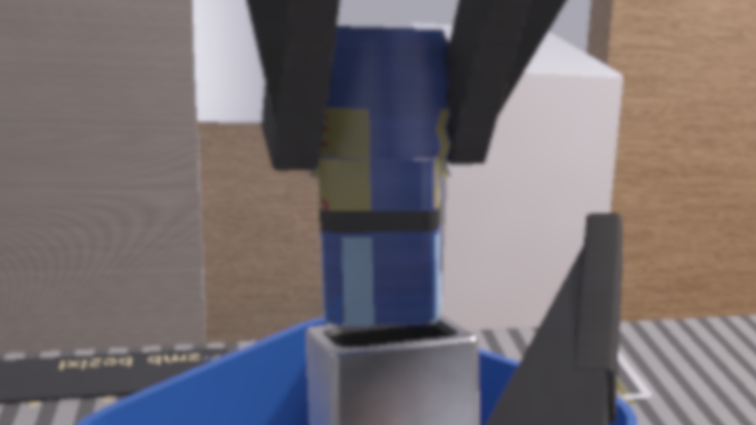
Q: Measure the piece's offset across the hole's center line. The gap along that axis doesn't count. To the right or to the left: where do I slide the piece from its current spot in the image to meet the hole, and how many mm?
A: To the right, 0.9 mm
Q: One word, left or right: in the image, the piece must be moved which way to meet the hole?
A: right
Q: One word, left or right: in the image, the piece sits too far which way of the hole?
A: left
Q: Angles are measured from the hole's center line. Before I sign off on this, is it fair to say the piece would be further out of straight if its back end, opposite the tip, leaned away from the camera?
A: No
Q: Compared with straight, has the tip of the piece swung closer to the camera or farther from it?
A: farther
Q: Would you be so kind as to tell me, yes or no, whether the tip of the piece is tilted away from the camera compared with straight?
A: Yes
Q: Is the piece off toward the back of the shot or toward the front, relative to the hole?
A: Toward the front
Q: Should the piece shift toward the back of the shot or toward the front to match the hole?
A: Toward the back
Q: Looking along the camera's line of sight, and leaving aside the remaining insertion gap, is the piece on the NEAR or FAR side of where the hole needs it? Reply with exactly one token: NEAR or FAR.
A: NEAR
